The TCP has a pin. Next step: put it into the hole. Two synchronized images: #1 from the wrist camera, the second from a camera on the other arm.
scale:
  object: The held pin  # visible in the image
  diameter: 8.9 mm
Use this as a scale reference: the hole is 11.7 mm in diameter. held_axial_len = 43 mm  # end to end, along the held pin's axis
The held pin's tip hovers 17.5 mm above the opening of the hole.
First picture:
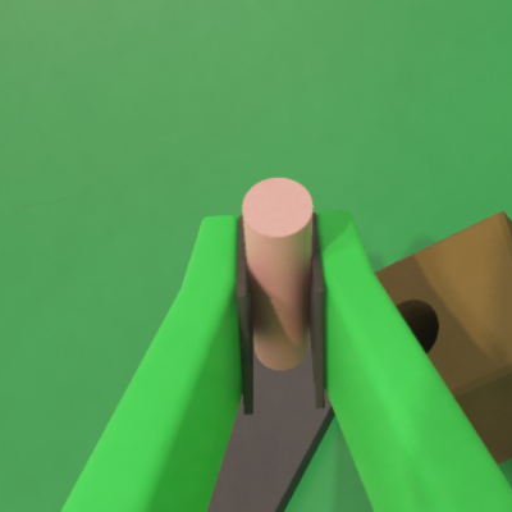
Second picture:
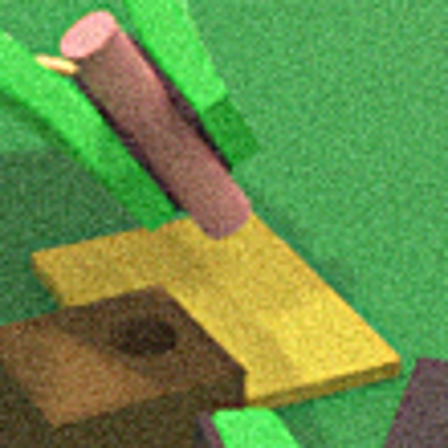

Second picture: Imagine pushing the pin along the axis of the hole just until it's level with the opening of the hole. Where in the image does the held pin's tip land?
(222, 308)
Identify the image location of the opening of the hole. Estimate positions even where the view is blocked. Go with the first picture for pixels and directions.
(409, 331)
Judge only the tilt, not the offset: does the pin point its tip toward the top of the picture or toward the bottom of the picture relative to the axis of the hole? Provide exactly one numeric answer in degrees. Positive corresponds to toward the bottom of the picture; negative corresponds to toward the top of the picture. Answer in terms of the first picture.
22
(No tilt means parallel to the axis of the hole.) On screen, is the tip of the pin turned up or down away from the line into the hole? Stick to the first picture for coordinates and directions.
down
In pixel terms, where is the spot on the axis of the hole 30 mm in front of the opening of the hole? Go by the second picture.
(145, 175)
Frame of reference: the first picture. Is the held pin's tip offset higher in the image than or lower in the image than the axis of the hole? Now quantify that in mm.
12.7 mm lower
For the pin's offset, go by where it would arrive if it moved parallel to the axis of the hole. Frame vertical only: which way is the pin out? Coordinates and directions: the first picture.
Toward the bottom
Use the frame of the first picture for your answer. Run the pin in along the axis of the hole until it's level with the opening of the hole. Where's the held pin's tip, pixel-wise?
(336, 373)
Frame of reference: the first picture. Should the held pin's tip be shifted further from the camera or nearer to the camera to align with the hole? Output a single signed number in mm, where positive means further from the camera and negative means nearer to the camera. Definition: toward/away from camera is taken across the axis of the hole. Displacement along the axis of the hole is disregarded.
-9.2
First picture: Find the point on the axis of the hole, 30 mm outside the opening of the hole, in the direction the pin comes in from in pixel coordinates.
(318, 271)
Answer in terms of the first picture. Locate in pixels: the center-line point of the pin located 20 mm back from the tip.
(280, 289)
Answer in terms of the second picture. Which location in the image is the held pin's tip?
(226, 217)
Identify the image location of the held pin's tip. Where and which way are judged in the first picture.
(281, 344)
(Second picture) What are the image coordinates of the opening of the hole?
(143, 336)
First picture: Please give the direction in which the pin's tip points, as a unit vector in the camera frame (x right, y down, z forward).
[-0.11, 0.59, 0.80]
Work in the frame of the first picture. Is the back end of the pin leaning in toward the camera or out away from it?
toward
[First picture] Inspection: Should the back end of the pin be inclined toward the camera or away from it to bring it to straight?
The back end should be inclined 26° away from the camera.
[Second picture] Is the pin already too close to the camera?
No
